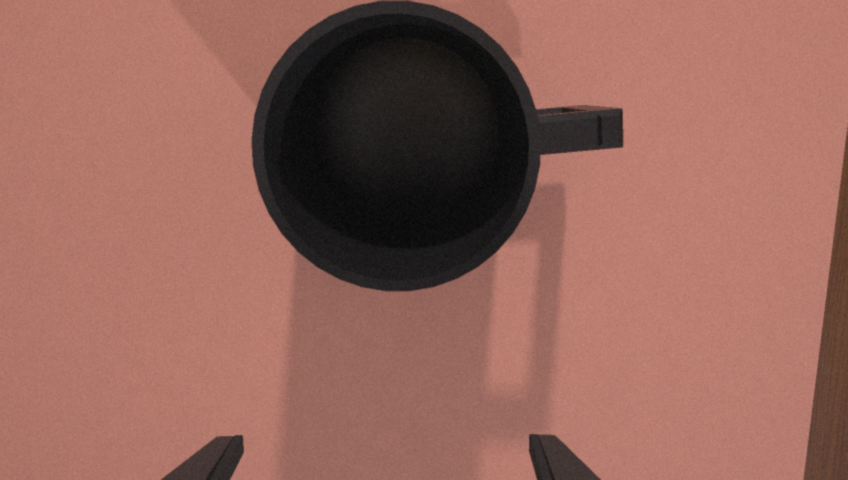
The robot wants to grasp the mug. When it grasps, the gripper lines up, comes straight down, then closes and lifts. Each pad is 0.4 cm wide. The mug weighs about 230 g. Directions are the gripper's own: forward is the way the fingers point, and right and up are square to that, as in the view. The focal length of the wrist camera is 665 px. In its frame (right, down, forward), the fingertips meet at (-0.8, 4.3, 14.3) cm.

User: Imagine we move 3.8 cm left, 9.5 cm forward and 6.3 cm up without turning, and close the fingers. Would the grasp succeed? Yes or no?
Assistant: Yes

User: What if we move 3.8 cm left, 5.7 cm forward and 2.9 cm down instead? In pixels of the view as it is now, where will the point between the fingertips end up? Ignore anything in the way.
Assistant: (275, 433)
